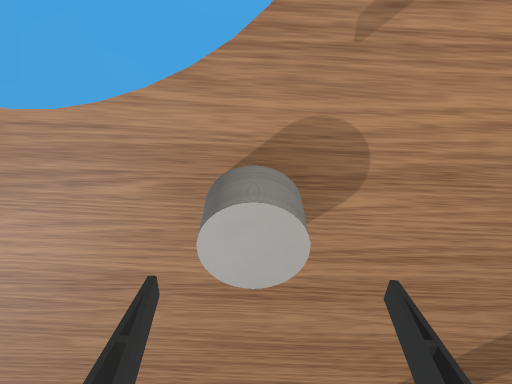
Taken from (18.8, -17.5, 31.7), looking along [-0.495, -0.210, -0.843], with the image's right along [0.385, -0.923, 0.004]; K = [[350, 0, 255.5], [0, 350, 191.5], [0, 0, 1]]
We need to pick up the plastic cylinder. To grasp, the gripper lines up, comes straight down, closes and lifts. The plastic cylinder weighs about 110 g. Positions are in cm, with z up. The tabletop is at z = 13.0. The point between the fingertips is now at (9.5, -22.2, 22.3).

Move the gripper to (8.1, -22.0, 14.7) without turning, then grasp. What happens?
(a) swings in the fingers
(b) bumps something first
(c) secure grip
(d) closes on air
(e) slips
c

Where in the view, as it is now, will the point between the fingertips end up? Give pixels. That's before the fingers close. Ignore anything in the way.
(254, 202)

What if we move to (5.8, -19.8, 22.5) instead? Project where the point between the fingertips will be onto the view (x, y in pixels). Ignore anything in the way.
(184, 333)

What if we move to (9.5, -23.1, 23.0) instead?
(297, 307)

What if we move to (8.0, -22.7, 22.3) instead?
(269, 313)

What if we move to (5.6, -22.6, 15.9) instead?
(248, 249)

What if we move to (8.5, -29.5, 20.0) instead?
(398, 303)

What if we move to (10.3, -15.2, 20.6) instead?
(109, 187)

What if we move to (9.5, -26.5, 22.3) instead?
(369, 315)
